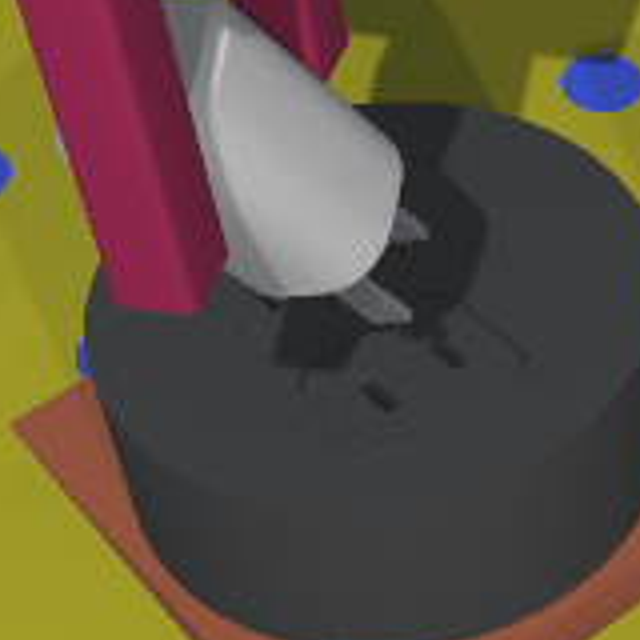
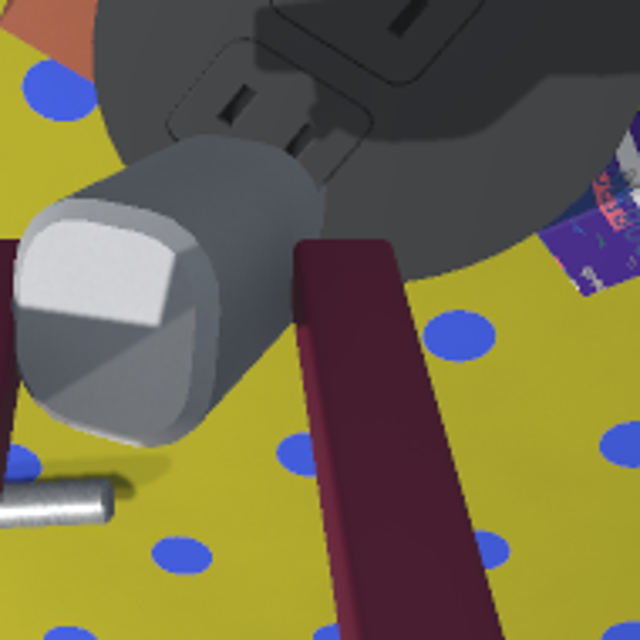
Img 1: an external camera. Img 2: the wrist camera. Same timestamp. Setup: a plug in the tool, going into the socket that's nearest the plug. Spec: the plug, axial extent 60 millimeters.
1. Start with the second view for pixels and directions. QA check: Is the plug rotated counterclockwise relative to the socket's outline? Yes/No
Yes
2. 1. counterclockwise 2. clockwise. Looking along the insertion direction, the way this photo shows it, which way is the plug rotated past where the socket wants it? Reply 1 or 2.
1
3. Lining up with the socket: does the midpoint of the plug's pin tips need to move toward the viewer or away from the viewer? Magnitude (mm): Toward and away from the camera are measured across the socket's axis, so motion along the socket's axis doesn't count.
Toward, 0.5 mm
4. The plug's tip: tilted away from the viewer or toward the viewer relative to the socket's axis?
Away
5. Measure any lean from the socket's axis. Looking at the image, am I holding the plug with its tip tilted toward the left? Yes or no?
No
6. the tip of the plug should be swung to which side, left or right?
left
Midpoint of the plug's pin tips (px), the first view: [402, 277]
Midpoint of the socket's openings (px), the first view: [413, 371]
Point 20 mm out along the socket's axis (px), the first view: [397, 274]
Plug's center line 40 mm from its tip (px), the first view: [233, 147]
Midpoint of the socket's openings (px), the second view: [269, 124]
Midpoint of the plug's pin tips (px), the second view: [280, 195]
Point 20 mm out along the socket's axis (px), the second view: [276, 198]
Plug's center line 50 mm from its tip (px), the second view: [143, 297]
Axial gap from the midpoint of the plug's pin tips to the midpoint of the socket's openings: 18.9 mm
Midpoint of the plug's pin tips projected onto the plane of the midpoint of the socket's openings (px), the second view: [273, 126]
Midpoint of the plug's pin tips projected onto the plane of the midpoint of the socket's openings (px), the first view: [417, 368]
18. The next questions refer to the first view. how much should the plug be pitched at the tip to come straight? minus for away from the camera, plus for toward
+13°
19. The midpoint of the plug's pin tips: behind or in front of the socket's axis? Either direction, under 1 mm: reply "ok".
ok
